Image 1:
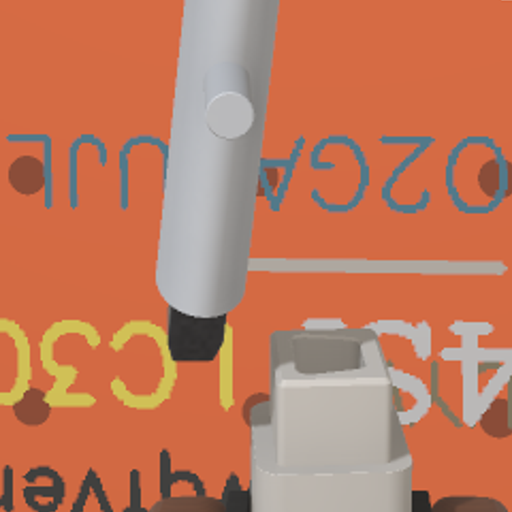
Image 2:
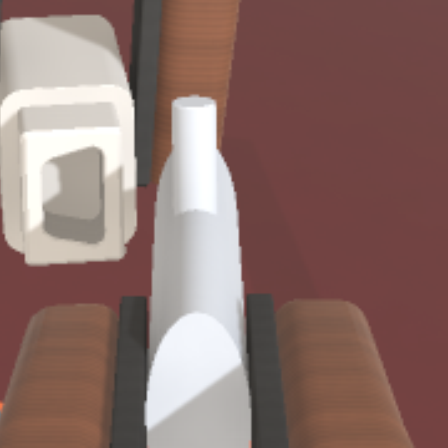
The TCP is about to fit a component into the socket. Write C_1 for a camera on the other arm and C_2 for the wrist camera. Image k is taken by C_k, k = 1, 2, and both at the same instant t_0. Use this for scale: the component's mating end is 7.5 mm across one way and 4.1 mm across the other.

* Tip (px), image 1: (192, 347)
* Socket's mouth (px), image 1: (328, 353)
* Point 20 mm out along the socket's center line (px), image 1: (329, 88)
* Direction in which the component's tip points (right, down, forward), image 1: [-0.12, 0.96, 0.26]
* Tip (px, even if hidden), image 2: (196, 201)
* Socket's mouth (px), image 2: (73, 198)
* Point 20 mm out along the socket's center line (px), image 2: (91, 301)
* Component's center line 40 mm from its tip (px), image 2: (198, 395)
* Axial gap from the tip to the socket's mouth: 0.4 mm
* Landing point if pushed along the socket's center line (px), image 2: (195, 199)
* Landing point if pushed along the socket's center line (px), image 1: (193, 352)
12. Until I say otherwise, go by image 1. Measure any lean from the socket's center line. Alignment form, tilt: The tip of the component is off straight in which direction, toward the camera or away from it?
The tip is off straight by 4° away from the camera.
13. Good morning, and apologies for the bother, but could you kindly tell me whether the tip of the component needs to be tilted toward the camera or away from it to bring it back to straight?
Toward
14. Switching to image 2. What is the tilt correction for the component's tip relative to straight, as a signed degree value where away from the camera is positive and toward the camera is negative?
-6°
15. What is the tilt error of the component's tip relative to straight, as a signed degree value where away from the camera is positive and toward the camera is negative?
+6°
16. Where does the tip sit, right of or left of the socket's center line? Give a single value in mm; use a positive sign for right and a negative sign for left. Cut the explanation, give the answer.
9.6
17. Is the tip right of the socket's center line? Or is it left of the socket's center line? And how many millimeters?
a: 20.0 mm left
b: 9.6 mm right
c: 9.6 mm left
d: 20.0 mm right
b
